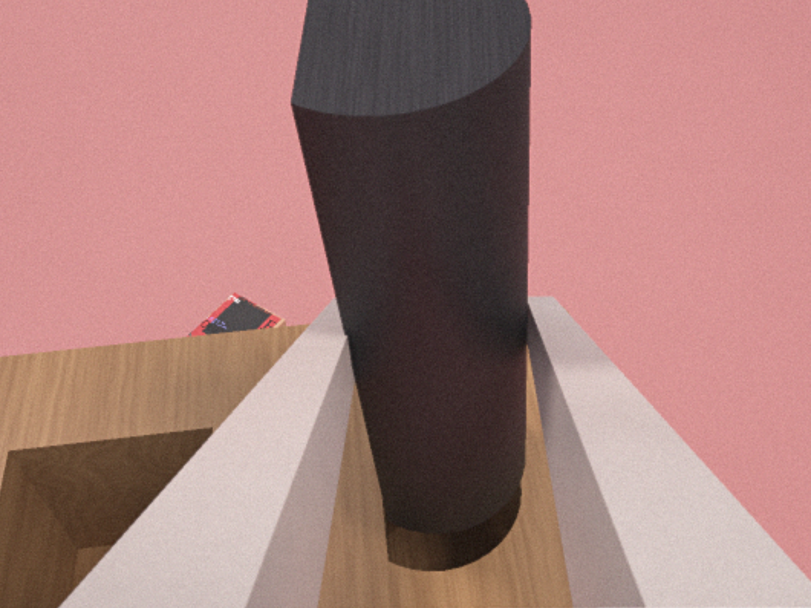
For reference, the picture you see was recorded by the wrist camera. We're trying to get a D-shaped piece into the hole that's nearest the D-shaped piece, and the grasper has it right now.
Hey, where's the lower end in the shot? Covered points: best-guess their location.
(439, 454)

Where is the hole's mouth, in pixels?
(433, 488)

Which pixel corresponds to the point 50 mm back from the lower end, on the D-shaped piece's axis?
(419, 302)

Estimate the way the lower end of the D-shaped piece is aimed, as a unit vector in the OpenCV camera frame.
[0.06, 0.64, 0.77]

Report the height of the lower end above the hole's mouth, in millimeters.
7.8 mm

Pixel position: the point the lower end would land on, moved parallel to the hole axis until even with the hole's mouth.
(439, 473)

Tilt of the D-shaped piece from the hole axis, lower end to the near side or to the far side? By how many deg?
0 degrees

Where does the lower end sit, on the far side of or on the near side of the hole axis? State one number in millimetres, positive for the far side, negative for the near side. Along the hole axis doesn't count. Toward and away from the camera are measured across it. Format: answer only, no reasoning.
3.8

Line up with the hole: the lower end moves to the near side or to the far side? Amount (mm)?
near side, 3.8 mm

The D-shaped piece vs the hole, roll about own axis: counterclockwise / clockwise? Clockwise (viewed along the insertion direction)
clockwise

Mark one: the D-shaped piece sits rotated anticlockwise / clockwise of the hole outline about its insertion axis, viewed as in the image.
clockwise

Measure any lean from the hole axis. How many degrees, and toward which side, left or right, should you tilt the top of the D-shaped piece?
3 degrees, right

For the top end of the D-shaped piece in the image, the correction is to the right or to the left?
right

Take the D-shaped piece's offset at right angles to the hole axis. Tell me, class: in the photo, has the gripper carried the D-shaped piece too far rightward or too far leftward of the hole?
It has carried it too far rightward.
